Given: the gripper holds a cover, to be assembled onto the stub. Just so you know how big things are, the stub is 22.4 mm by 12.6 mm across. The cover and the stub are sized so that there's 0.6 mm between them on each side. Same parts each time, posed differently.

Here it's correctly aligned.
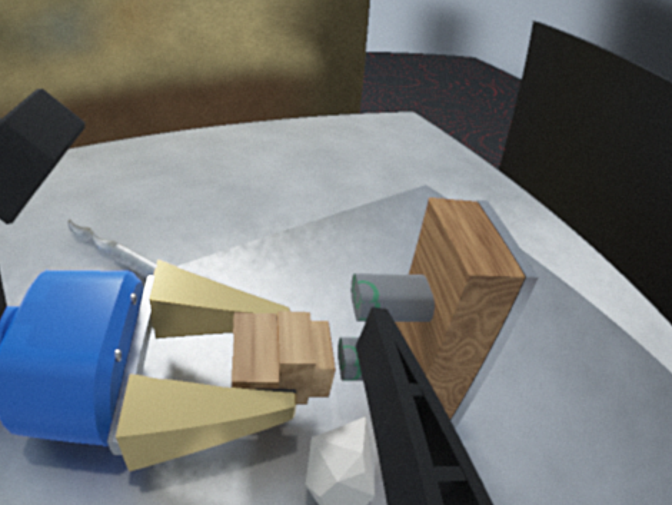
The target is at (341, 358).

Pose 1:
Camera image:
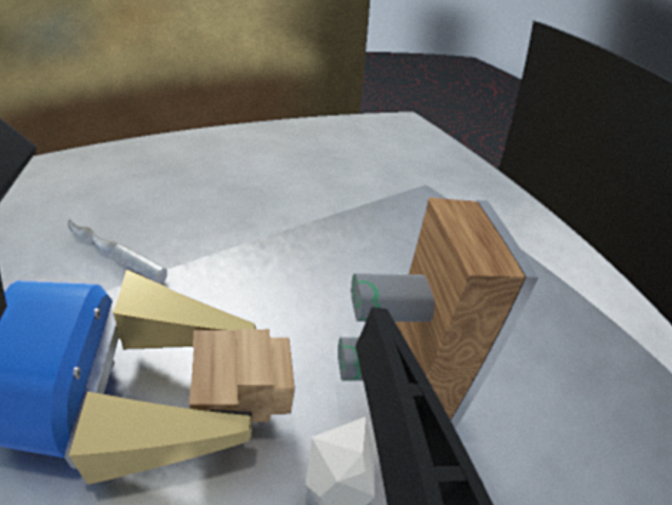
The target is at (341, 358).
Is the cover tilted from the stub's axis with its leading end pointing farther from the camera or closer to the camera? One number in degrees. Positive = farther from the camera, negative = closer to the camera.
1
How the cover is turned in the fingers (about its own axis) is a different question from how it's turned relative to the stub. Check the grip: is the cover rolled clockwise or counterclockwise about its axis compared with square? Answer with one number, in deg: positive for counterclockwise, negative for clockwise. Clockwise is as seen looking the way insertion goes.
0
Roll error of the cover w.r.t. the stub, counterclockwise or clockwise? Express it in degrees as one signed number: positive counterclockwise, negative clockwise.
-2
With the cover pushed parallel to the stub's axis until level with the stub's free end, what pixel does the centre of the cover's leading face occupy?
(340, 375)
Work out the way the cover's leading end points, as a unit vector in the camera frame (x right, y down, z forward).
[1.00, -0.01, -0.03]

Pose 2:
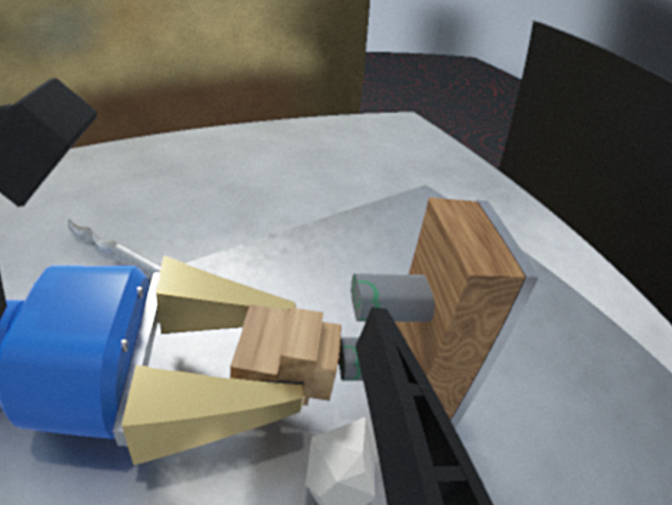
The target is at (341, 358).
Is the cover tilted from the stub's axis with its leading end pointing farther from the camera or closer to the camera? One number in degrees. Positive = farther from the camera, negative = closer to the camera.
-8
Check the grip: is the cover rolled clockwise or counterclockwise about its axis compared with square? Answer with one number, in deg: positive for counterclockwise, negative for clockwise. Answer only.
0
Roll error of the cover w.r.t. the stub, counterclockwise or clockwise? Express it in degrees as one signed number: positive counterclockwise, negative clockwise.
3
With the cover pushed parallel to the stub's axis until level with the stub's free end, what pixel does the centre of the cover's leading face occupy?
(343, 362)
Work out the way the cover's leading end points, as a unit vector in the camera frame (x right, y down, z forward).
[0.97, 0.15, -0.21]

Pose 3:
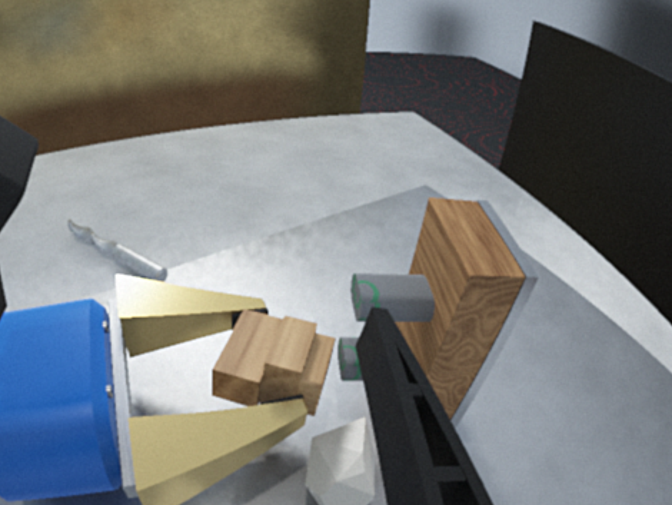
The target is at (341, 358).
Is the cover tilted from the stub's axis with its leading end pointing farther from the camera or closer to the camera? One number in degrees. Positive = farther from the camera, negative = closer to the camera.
-11
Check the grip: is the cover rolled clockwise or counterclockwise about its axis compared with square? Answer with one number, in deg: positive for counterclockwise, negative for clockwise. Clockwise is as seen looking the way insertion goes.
4
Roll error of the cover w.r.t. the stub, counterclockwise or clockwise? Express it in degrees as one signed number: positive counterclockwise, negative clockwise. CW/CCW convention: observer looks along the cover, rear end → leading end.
4
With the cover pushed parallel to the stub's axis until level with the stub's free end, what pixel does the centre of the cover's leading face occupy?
(347, 376)
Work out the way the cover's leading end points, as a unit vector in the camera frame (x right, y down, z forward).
[0.93, 0.23, -0.27]

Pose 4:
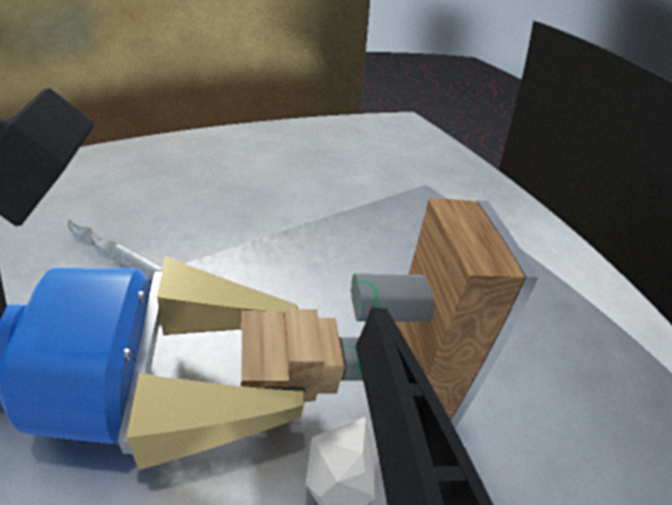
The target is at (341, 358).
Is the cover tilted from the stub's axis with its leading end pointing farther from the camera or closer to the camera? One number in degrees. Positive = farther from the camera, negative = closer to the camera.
1
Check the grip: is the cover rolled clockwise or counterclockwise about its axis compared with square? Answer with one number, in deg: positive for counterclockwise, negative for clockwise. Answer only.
0
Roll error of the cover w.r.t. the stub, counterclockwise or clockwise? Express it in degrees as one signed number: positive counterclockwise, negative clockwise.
-1
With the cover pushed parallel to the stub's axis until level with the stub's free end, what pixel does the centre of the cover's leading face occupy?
(340, 355)
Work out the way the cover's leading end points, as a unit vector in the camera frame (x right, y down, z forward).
[1.00, 0.01, -0.04]

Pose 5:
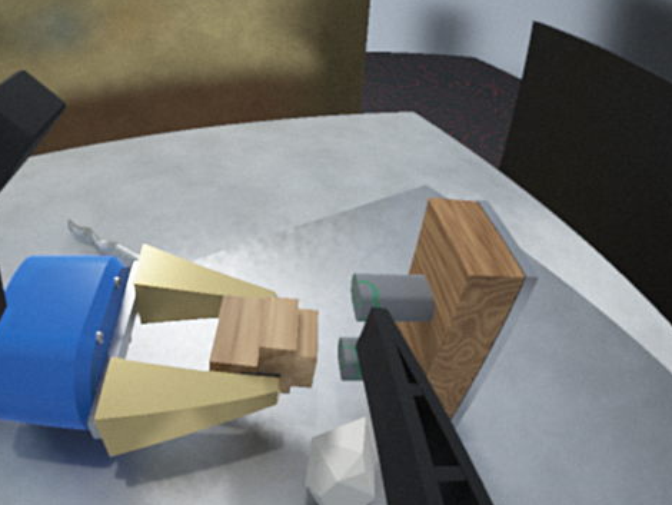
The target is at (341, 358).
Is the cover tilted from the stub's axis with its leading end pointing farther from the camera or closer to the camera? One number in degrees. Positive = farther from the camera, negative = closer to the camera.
-4
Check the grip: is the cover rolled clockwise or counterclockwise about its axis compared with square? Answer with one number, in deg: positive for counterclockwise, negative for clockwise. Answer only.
0
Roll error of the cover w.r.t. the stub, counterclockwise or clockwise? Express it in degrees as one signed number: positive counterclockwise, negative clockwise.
0
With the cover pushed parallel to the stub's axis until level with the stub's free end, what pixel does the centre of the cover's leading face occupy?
(343, 348)
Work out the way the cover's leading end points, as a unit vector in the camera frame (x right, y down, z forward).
[0.99, 0.09, -0.13]

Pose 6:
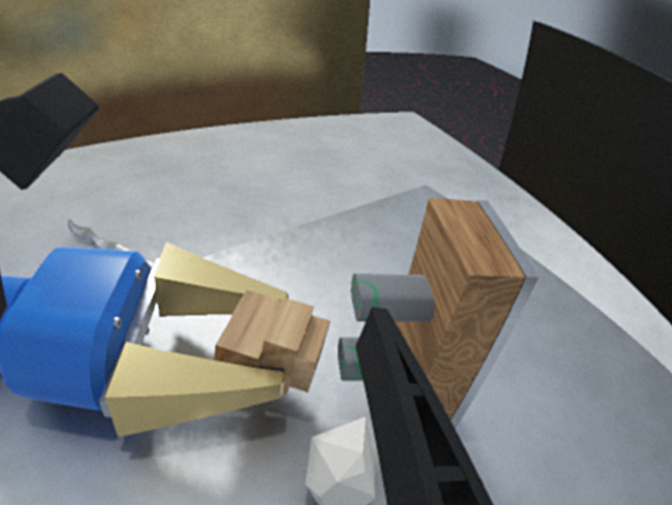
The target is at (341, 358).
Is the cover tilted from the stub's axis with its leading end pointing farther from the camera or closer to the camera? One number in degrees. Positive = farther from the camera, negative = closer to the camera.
-10
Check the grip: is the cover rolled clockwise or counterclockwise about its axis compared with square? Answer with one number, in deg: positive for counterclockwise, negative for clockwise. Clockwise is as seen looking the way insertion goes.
0
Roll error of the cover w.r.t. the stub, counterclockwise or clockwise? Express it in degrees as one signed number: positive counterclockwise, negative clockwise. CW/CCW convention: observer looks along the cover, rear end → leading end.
2
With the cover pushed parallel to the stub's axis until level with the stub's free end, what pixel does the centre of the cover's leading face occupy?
(340, 356)
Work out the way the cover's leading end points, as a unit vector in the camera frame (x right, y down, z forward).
[0.93, 0.27, -0.26]

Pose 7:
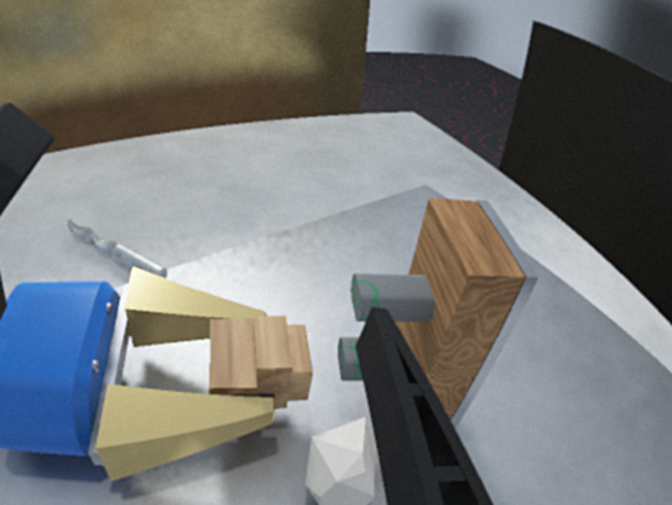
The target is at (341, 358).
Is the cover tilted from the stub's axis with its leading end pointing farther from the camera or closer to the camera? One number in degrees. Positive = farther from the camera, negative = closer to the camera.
2
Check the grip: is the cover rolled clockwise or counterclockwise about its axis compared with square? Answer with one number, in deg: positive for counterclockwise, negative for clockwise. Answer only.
0
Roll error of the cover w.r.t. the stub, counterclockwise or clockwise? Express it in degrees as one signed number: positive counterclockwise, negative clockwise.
0
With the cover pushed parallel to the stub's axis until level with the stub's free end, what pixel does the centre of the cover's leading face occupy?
(340, 362)
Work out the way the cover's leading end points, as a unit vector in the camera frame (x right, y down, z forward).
[1.00, -0.01, -0.02]
